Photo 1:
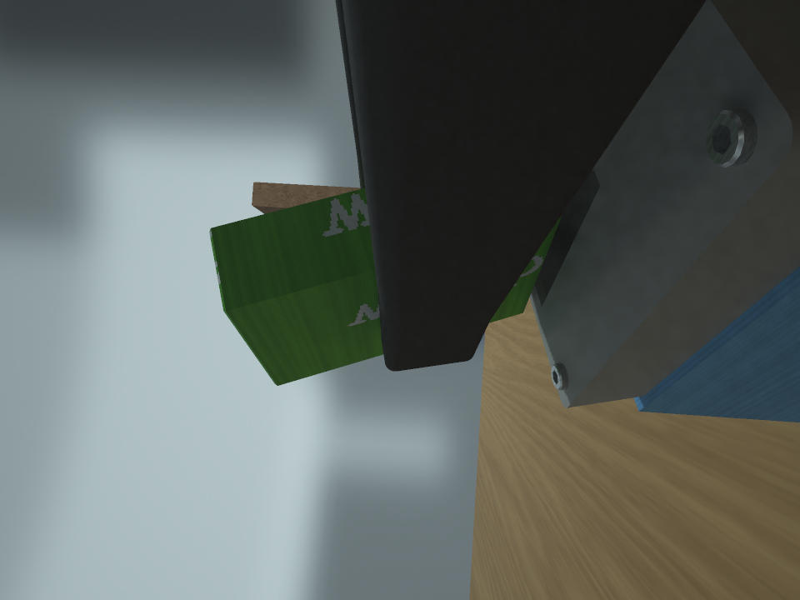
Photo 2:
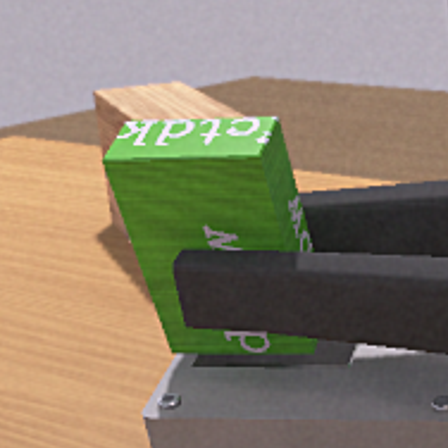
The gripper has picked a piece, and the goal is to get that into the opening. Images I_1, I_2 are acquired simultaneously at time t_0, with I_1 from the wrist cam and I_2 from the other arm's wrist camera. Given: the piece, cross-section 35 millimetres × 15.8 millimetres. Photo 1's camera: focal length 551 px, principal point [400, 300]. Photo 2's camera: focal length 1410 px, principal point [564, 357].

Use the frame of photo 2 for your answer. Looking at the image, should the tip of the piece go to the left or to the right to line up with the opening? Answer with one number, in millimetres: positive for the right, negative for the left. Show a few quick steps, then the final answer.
Tip at [251, 333], opening at [280, 345]
Gap along the axis ≈ 3.9 mm
Pushed straight in, it lands at [254, 347]
Its miss has a component of 25.9 px to the left
Scale that way ≈ 4.22 px/mm
Offset = 25.9 / 4.22 = 6.1 mm
Answer: 6.1

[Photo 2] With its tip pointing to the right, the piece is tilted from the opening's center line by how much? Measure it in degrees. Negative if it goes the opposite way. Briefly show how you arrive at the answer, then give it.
Tip at [251, 333]
50 mm back along its center line: [197, 158]
If it were straight, that would be at [212, 141]
The difference has a component of 18.3 px to the left
At about 4.67 px/mm, that's 18.3 / 4.67 = 3.9 mm
Its tail end leans asin(3.9 / 50) = 4° that way, so its tip points to the right
Answer: 4

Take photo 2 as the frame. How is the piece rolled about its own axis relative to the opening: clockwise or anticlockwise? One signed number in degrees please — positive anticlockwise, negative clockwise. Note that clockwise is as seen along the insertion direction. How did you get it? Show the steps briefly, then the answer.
Across its tip, its midline runs from [183, 333] to [320, 332]
Matched to the opening, that would run from [183, 334] to [320, 332]
So it's rolled about 1° clockwise
Answer: -1

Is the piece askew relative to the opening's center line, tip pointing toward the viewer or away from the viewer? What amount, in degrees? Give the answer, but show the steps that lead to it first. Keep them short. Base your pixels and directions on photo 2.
If it were straight, the piece would be seen about 60° from end-on
It's seen about 53° from end-on
Its tail end leans 60 - 53 = 7° toward the viewer, so its tip points away from the viewer
Answer: 7° away

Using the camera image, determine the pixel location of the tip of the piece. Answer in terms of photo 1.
[524, 238]

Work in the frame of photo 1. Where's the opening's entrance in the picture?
[550, 213]

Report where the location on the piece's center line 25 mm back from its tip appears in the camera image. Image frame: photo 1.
[402, 273]

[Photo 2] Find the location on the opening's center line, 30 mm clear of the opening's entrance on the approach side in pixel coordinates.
[259, 235]

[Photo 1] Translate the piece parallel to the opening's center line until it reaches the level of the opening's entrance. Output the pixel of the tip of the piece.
[543, 236]
